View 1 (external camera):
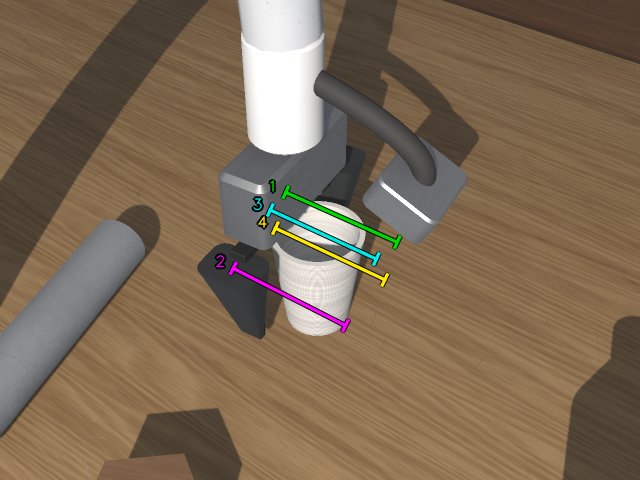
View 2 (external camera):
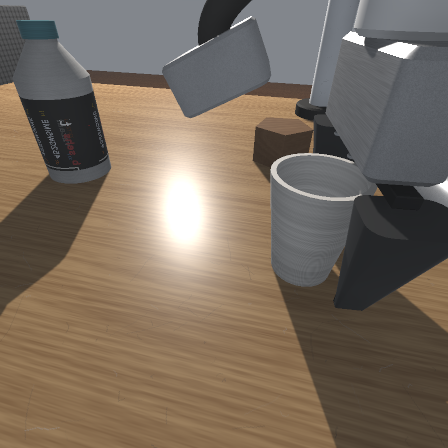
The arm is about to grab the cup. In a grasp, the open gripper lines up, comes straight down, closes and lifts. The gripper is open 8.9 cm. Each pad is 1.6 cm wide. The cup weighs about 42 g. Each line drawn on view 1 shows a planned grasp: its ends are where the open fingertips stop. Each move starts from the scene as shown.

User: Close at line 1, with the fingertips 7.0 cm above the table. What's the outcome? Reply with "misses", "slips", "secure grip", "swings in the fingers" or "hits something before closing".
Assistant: slips

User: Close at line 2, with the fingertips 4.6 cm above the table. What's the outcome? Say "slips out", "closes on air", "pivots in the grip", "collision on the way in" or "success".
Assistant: slips out

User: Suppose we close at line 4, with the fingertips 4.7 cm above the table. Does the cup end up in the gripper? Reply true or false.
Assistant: true
